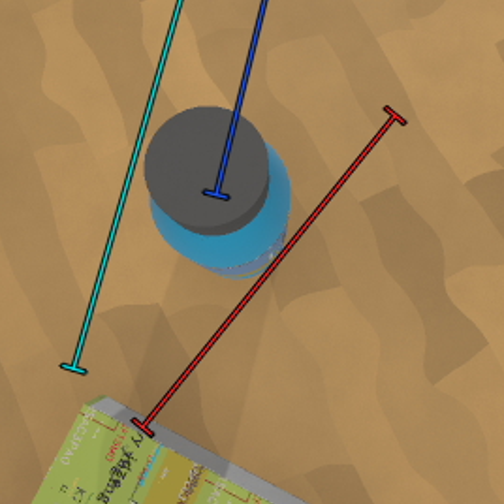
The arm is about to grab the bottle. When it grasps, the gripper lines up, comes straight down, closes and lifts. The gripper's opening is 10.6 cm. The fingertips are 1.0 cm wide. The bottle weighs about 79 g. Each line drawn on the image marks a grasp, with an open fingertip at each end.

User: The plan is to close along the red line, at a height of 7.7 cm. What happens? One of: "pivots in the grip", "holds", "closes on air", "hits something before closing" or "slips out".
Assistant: closes on air
